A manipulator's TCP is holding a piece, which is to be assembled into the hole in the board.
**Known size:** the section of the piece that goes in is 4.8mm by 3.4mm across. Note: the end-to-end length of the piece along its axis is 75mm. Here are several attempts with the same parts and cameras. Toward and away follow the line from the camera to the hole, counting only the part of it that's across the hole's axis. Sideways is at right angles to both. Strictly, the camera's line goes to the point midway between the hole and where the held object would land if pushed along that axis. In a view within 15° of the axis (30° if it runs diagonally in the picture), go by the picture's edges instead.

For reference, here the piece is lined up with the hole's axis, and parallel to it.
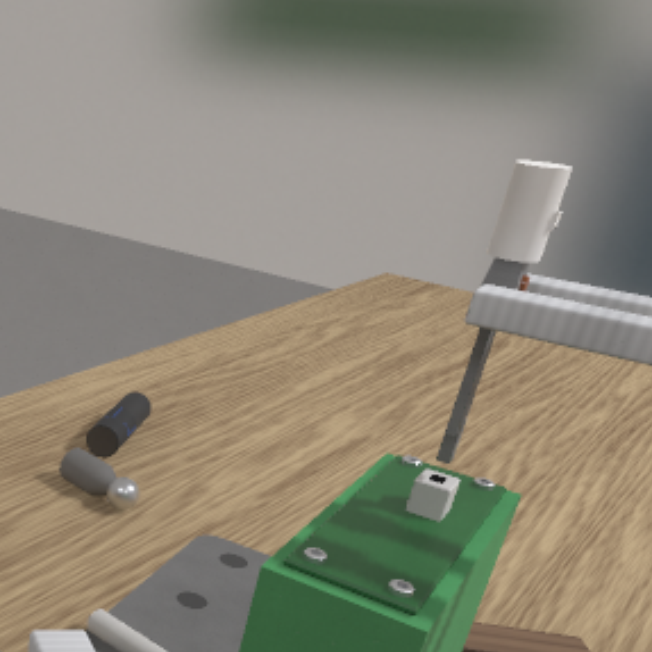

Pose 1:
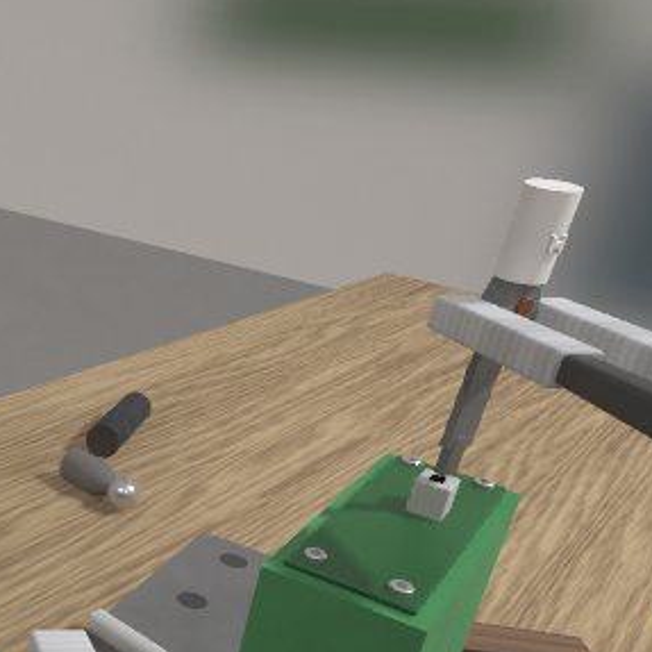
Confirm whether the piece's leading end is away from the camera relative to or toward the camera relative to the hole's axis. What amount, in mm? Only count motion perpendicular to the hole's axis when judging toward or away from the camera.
1.2 mm toward
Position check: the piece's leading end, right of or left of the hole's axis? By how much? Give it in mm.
1.0 mm right
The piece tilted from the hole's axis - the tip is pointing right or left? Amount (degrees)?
2 degrees left
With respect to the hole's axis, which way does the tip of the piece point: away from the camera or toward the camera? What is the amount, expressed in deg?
5 degrees away
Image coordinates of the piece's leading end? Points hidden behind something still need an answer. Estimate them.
[444, 472]
